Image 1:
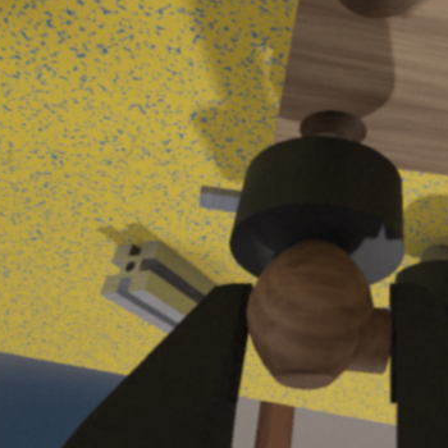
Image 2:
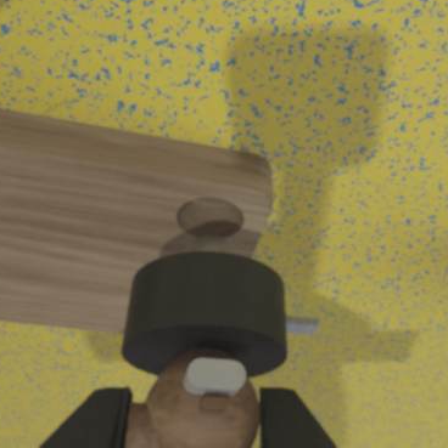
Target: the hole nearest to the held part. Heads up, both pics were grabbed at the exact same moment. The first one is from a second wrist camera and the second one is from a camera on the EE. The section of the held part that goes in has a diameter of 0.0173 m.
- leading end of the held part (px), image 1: (328, 147)
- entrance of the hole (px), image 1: (333, 131)
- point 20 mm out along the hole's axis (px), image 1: (327, 198)
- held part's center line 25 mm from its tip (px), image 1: (318, 237)
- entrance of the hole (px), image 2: (210, 219)
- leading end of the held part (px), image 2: (211, 247)
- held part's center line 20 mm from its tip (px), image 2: (207, 320)
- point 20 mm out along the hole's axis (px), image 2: (205, 284)
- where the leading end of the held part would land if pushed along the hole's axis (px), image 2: (212, 225)
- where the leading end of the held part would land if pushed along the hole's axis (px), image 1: (330, 124)

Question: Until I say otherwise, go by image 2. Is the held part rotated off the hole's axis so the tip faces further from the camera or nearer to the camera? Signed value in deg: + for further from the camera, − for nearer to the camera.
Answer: -5

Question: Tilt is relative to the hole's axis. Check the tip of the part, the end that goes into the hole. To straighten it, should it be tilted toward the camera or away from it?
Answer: Away from it

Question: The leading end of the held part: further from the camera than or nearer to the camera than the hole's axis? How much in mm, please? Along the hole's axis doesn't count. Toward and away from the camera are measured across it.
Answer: 2.8 mm further

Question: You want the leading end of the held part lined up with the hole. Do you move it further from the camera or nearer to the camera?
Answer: nearer

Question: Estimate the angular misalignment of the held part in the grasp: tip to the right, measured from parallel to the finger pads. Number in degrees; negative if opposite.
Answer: 0

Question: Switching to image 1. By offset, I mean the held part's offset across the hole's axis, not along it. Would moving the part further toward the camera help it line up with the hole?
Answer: No

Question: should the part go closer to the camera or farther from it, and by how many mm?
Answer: farther from the camera, 2.8 mm
